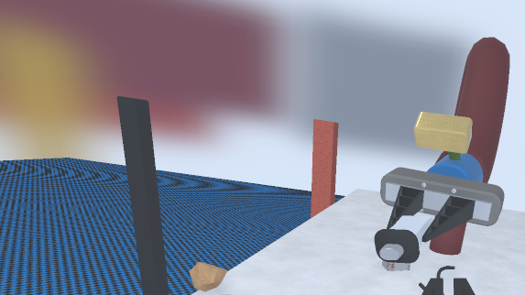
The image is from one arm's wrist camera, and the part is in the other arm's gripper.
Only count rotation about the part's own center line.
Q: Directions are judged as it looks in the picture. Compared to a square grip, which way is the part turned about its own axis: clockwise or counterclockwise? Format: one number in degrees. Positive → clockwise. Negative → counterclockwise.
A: -11

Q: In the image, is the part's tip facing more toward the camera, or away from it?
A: toward

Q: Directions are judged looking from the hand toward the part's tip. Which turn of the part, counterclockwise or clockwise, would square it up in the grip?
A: counterclockwise

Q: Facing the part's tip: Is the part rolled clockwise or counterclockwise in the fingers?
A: counterclockwise
